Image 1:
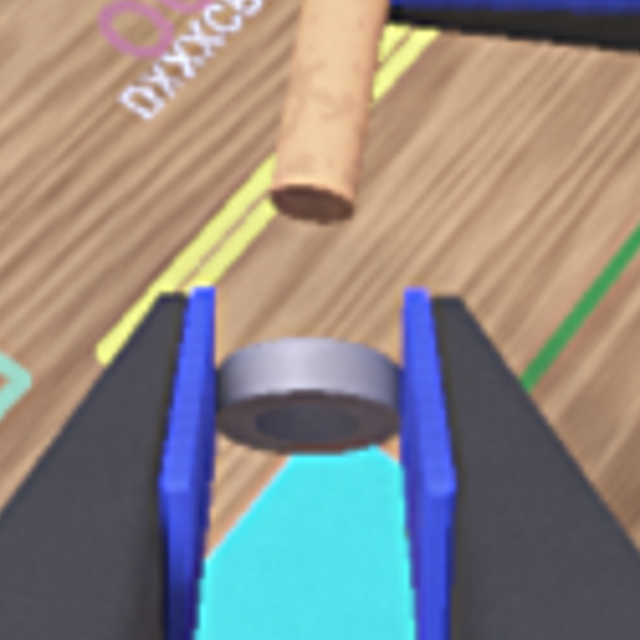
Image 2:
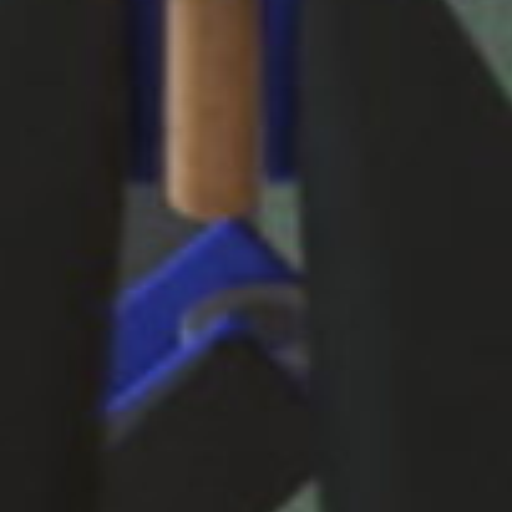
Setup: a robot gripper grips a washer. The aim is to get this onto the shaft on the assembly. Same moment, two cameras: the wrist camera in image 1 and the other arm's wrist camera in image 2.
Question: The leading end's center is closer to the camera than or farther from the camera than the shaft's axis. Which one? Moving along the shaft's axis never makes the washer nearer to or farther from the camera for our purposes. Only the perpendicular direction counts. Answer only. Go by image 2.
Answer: Closer
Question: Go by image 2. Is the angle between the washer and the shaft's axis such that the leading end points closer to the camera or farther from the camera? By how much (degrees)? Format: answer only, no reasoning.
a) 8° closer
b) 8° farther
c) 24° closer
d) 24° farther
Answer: b
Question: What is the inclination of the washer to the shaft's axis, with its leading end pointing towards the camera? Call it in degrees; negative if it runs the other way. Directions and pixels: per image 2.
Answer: -8
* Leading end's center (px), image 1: (308, 372)
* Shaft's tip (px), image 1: (311, 204)
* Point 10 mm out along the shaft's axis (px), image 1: (290, 329)
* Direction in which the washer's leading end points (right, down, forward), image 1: [0.01, -0.93, 0.38]
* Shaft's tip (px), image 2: (211, 195)
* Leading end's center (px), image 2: (268, 325)
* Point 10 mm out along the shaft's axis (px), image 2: (211, 299)
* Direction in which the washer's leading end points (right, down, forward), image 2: [0.01, -0.95, -0.31]
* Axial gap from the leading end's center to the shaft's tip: 11 mm
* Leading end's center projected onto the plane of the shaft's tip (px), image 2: (270, 207)
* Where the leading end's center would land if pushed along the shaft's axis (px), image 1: (331, 233)
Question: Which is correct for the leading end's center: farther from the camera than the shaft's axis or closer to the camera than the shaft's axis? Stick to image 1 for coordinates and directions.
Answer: Farther
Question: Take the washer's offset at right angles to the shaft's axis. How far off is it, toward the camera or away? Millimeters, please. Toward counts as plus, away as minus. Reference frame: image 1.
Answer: -4 mm
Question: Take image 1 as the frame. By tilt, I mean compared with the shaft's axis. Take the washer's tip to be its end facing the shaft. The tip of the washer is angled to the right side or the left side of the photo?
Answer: It is angled to the left side.
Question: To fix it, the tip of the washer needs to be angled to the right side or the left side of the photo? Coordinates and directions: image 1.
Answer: It needs to be angled to the right side.
